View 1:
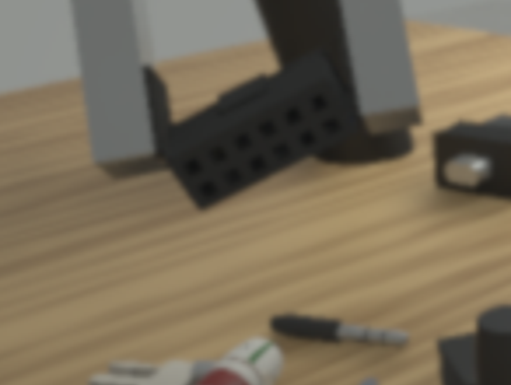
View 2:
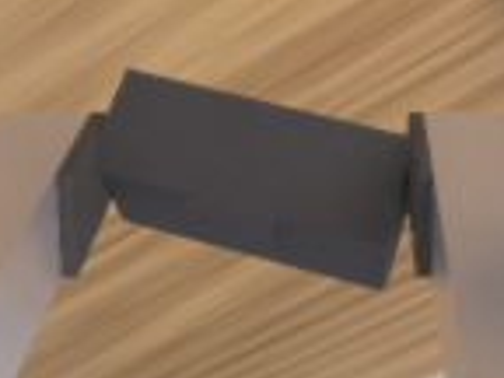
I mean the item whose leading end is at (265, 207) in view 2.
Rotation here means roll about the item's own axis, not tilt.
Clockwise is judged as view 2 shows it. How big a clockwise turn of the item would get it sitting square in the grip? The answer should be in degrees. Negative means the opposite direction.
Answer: -17
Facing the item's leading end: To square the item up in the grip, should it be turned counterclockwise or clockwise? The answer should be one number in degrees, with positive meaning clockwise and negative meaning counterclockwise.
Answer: 17
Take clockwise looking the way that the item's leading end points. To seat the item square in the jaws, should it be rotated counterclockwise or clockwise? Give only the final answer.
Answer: Counterclockwise
